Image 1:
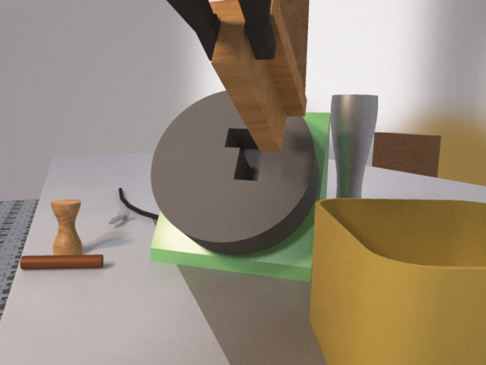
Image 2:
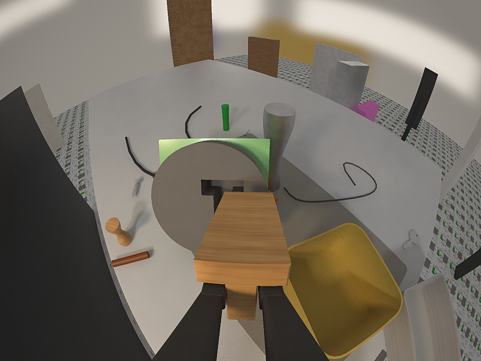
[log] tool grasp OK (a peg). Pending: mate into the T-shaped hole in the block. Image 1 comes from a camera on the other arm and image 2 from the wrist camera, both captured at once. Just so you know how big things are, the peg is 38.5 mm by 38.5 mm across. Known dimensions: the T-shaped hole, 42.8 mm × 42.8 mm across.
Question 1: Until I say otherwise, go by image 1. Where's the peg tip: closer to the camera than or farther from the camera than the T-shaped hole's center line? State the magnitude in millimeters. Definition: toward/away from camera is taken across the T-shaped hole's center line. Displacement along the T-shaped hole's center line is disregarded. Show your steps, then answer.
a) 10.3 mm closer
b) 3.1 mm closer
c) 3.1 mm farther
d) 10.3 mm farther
Image 1: tip at [275, 126], T-shaped hole at [250, 154]
Image 2: tip at [248, 213], T-shaped hole at [222, 200]
Let g be the gap along the axis, d the offset away from image 1's camera, and s the offset to the right in image 1
s ≈ 23.5 mm
In image 1 it looks 8.6 mm out along the axis: 0.51 g + 0.86 d - 0.06 s = 8.6
In image 2 it looks 4.6 mm out along the axis: 0.37 g - 0.65 d - 0.67 s = 4.6
Solving: g = 36.9 mm, d = -10.3 mm
Answer: a

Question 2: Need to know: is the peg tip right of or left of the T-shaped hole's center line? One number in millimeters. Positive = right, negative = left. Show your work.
Tip at [275, 126], T-shaped hole at [250, 154]
Gap along the axis ≈ 37.3 mm
Pushed straight in, it lands at [284, 152]
Its miss has a component of 31.8 px right
Scale that way ≈ 1.35 px/mm
Offset = 31.8 / 1.35 = 23.6 mm
Answer: +23.6

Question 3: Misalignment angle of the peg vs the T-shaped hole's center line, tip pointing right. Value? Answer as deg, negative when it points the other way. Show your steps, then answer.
Tip at [275, 126]
50 mm back along its center line: [254, 80]
If it were straight, that would be at [258, 80]
The difference has a component of 3.8 px left
At about 1.82 px/mm, that's 3.8 / 1.82 = 2.1 mm
Its back end leans asin(2.1 / 50) = 2° that way, so its tip points right
Answer: +2

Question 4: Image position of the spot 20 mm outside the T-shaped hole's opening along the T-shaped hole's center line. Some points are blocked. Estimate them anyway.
[243, 141]

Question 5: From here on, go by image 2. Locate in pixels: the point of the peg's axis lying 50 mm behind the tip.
[245, 247]

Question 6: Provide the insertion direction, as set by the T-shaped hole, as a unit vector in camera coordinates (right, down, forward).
[0.03, -0.26, 0.97]

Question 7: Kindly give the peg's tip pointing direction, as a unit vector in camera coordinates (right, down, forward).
[0.08, -0.26, 0.96]

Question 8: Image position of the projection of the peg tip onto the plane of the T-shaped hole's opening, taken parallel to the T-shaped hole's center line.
[247, 198]

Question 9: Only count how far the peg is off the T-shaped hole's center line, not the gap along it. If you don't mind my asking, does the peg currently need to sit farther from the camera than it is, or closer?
farther
